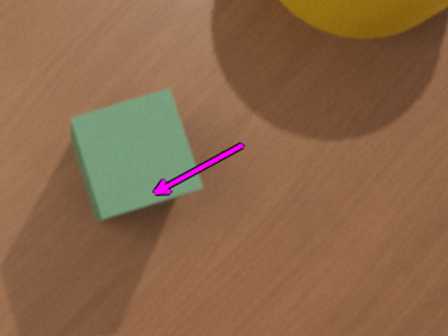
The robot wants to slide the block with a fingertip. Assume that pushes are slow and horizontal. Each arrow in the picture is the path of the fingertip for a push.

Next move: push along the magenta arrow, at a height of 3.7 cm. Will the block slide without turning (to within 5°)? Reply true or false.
false

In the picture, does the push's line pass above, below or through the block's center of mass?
Below it

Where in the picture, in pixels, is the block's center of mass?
(129, 161)

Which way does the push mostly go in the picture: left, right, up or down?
left

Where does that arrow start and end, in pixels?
From (241, 145) to (156, 191)
